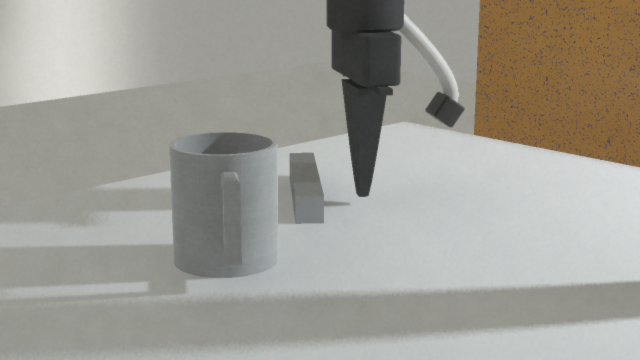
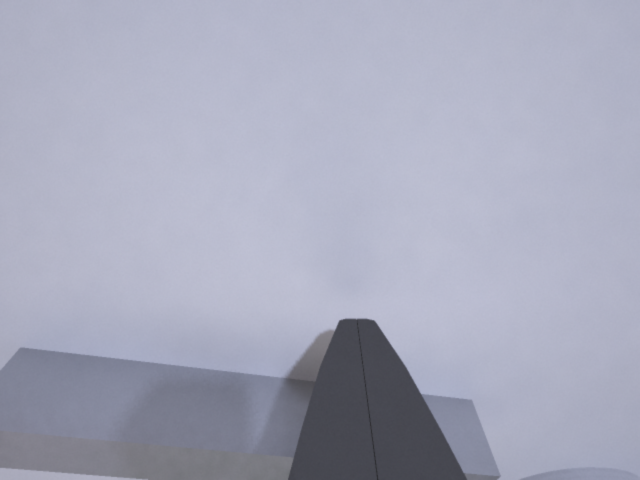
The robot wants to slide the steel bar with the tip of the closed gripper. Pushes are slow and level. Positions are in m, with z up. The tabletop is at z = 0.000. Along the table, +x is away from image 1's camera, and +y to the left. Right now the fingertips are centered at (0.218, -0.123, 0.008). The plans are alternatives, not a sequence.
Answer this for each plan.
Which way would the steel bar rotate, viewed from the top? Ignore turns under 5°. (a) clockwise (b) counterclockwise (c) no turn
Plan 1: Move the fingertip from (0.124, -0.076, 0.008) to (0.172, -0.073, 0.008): c
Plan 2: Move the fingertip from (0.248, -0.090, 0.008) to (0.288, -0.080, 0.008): c
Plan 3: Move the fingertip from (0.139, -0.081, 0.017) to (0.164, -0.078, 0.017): c
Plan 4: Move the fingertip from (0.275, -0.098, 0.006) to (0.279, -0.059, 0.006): b
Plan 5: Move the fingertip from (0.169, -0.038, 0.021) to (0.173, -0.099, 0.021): b
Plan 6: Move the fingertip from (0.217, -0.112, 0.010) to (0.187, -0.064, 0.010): a
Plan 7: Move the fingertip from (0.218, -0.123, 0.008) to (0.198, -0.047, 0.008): a
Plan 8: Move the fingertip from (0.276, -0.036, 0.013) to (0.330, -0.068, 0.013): a
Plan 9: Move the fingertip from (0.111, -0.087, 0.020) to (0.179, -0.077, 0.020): c
